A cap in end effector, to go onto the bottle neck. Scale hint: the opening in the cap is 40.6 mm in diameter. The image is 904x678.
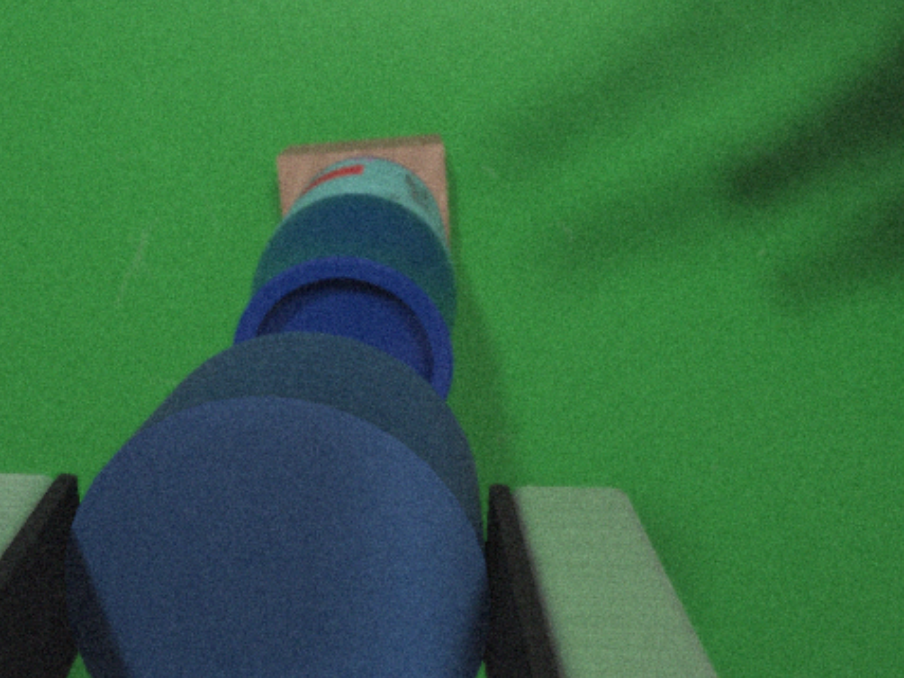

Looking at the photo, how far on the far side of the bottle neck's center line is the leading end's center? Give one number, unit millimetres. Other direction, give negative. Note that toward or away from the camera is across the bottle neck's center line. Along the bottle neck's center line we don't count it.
2

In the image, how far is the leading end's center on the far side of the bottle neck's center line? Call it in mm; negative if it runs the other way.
2

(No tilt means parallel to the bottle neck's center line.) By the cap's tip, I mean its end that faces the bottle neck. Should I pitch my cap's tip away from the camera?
No.

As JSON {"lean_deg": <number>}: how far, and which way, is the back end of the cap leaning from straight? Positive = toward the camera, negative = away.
{"lean_deg": 3.4}

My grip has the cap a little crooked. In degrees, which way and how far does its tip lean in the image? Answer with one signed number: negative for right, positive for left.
-3.2°

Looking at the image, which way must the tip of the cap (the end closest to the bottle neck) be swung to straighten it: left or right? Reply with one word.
left
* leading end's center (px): (308, 495)
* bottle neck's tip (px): (341, 365)
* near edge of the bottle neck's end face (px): (361, 264)
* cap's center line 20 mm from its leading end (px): (278, 583)
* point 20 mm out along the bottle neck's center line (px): (332, 415)
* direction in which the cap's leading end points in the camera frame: [0.09, -0.18, 0.98]
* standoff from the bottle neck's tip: 41 mm
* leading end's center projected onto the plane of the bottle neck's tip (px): (333, 373)
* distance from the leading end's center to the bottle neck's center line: 2 mm
